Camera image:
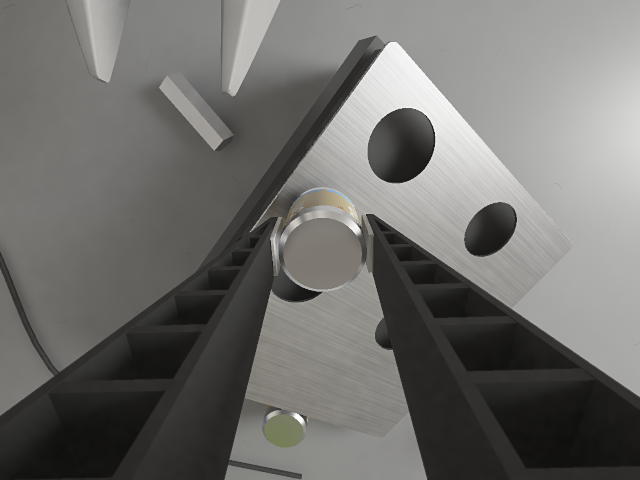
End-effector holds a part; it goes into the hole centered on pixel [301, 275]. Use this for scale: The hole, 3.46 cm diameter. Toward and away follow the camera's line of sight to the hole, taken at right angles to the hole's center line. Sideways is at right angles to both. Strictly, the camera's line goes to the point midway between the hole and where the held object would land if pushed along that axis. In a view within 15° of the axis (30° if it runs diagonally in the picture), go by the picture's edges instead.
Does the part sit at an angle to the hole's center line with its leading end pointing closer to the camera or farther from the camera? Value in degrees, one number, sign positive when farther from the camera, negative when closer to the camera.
10
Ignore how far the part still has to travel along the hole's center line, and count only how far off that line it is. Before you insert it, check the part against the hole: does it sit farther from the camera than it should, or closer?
Closer
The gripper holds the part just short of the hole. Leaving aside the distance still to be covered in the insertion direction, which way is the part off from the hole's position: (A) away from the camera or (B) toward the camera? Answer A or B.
B
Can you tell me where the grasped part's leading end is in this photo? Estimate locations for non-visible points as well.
(322, 219)
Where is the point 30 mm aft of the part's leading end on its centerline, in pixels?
(322, 244)
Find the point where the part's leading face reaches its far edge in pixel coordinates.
(333, 245)
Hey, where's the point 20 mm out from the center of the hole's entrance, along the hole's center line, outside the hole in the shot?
(309, 297)
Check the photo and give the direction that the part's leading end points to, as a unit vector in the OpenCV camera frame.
[0.00, -0.37, 0.93]
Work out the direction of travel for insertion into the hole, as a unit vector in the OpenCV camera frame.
[-0.25, -0.43, 0.87]
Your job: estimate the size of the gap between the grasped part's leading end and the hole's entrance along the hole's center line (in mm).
7 mm
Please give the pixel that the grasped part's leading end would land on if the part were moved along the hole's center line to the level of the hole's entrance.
(318, 214)
